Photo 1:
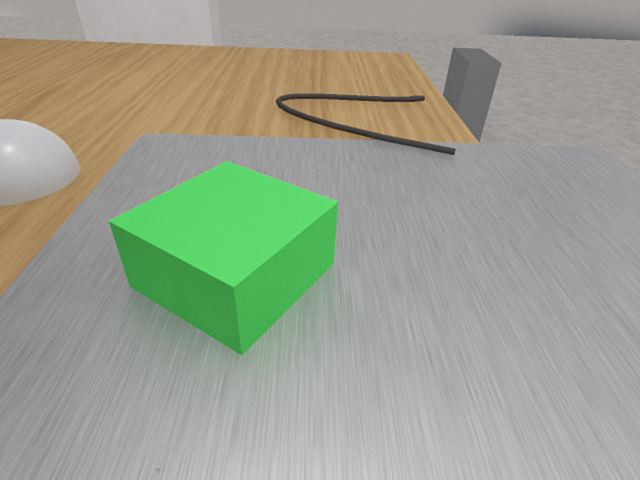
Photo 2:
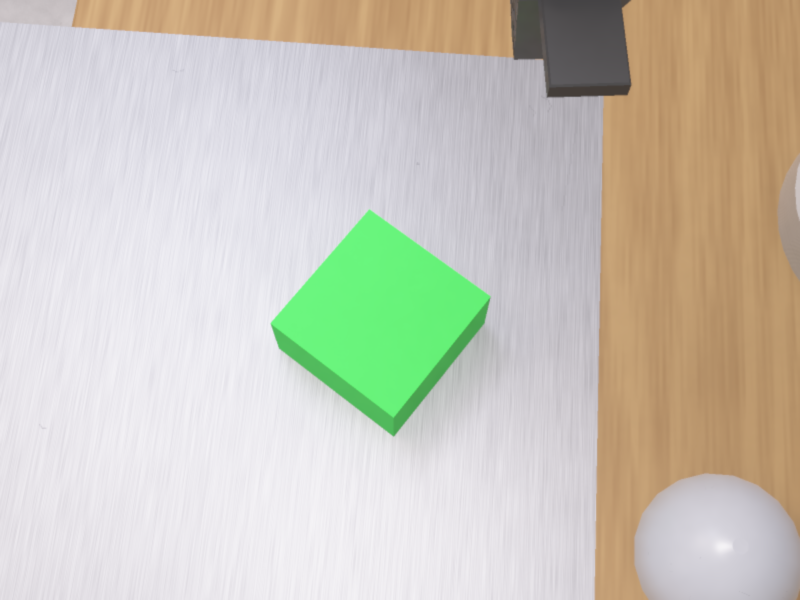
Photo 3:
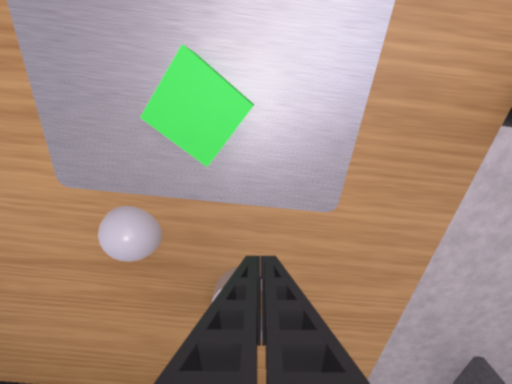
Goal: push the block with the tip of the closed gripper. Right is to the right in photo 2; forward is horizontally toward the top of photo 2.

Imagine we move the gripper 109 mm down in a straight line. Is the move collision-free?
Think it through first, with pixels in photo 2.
Path of the gripper's tip: (537, 43) to (506, 188)
Height above the table: 150 mm to 41 mm
Nothing is in the way.
Answer: Yes.
